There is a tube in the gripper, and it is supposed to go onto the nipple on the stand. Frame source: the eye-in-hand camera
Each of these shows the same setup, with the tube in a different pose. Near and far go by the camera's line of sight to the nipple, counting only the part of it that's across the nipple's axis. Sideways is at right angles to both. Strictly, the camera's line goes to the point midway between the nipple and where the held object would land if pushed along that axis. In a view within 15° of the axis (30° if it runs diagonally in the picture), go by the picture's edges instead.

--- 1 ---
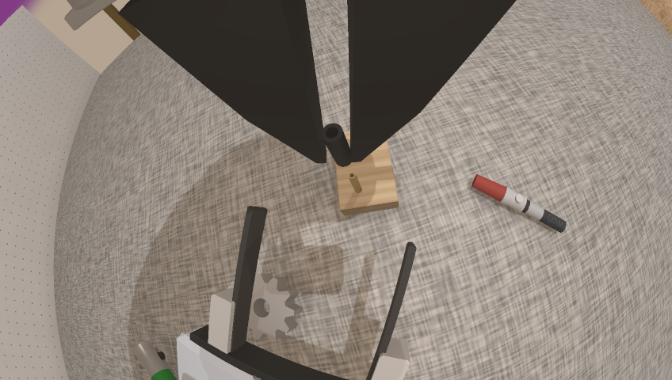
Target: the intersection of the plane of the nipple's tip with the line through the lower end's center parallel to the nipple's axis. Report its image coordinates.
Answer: (351, 175)

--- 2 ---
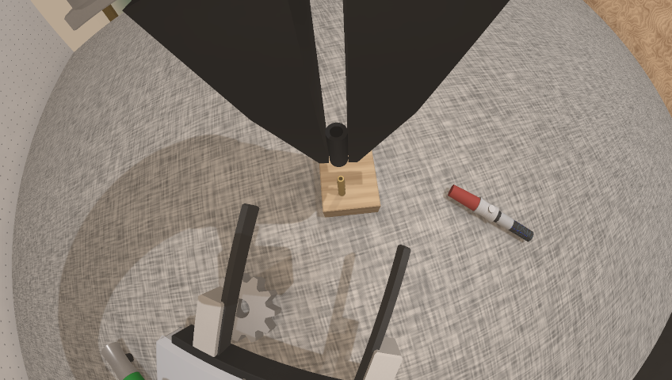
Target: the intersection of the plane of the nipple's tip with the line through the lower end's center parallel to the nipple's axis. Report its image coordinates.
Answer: (340, 178)

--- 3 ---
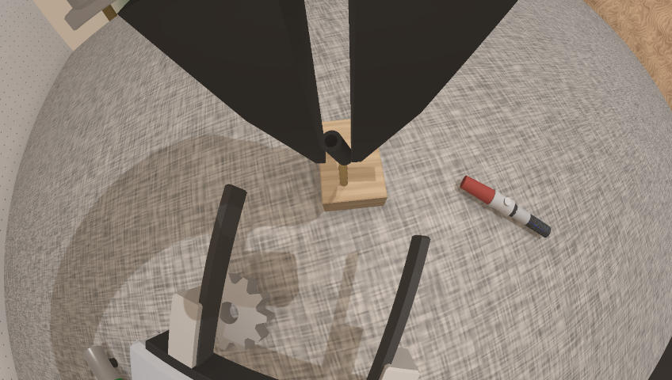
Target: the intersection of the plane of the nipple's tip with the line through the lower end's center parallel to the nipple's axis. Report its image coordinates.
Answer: (345, 162)

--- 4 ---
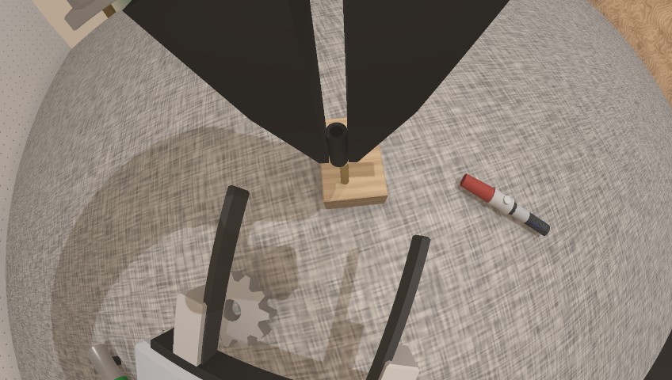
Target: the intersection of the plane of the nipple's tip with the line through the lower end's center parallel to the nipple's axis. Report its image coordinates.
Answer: (339, 165)

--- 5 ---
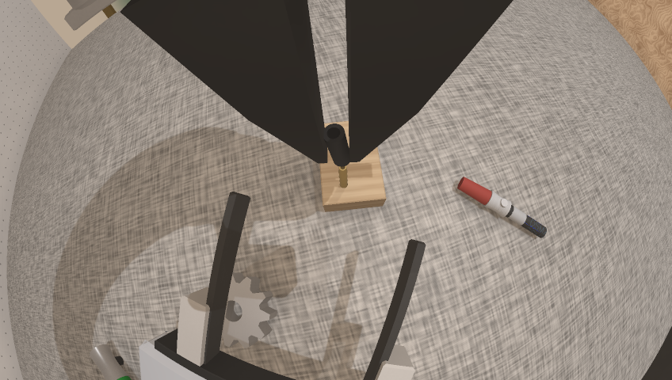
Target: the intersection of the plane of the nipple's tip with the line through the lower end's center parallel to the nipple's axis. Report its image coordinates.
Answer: (342, 167)

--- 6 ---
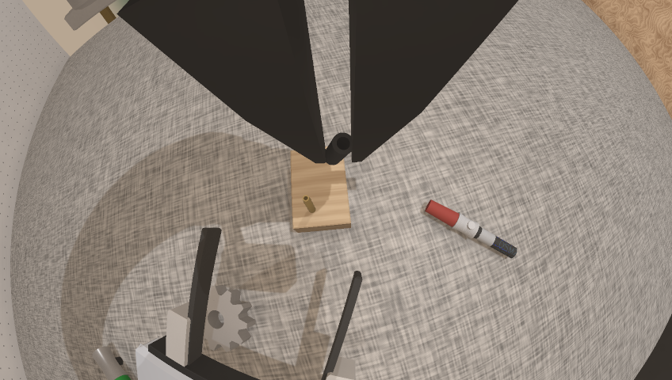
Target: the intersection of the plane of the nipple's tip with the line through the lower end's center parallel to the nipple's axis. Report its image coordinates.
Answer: (335, 177)

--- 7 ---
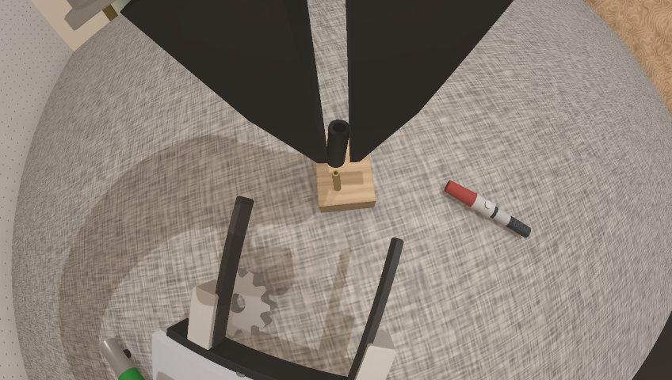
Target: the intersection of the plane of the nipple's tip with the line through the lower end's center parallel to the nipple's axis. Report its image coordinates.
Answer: (337, 179)

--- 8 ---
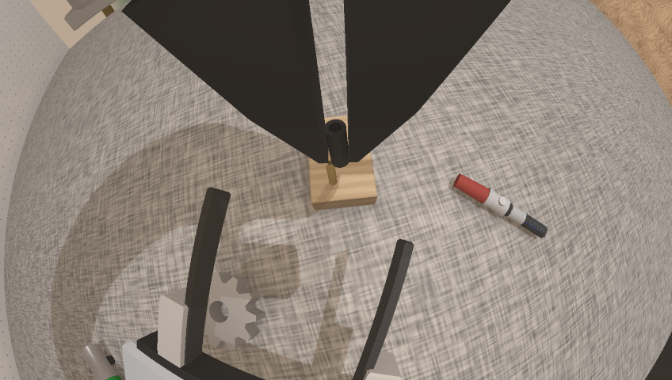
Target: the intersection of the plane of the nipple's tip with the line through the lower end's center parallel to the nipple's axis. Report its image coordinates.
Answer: (340, 163)
